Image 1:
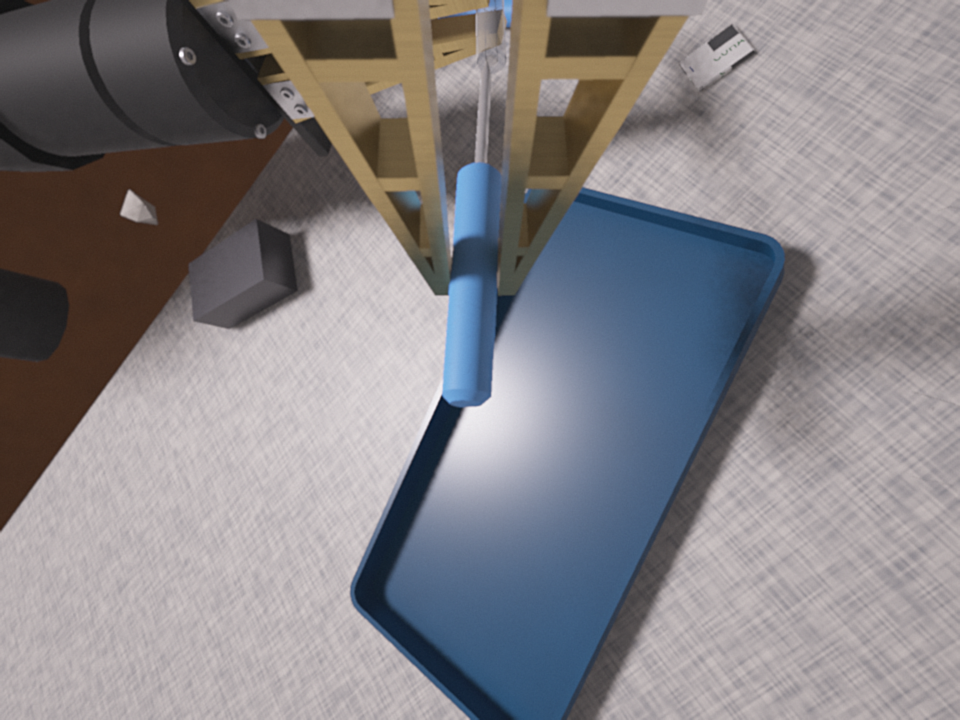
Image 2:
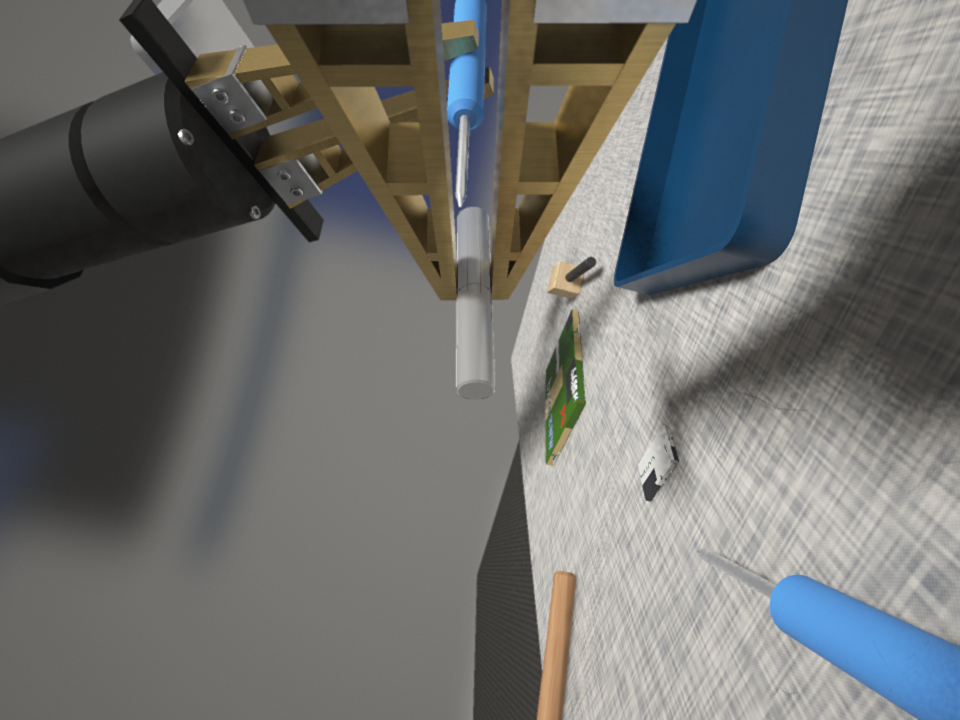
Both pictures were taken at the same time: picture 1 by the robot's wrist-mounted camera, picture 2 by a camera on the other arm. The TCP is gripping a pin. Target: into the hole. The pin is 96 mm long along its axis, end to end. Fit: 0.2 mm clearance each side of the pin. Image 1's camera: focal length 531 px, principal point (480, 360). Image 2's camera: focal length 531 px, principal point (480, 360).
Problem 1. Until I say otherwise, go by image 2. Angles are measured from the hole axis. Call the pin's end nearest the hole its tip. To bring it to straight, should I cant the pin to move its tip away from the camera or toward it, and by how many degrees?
Tip toward the camera, 5°
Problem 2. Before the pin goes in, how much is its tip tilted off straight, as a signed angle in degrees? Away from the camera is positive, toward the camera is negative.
+5°
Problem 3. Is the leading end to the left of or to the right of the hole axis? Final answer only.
Left
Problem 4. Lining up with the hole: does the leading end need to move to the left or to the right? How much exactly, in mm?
3.4 mm right
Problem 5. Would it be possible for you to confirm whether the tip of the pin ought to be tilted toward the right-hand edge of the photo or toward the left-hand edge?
It ought to be tilted toward the right-hand edge.
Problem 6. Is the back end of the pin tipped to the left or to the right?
right
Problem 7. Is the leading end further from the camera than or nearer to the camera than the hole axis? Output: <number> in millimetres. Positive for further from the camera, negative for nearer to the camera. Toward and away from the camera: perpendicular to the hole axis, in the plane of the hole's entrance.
-0.3
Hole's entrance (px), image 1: (491, 60)
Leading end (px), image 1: (486, 61)
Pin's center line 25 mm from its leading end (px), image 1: (482, 136)
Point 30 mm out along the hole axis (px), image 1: (494, 143)
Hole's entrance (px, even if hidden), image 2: (473, 219)
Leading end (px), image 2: (460, 207)
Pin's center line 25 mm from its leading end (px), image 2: (463, 143)
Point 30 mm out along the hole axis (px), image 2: (472, 149)
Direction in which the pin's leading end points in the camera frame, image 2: [-0.02, 0.88, -0.47]
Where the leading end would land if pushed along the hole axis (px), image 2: (460, 218)
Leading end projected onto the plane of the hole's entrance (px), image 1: (486, 51)
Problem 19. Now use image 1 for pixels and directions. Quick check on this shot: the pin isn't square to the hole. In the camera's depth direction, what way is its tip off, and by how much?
Toward the camera, 4°
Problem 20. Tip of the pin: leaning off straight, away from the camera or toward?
Toward
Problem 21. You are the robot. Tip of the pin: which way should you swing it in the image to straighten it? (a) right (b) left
b
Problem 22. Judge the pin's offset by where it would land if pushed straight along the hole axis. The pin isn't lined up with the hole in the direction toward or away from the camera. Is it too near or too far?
Too near
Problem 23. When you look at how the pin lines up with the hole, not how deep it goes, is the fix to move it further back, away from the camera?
Yes
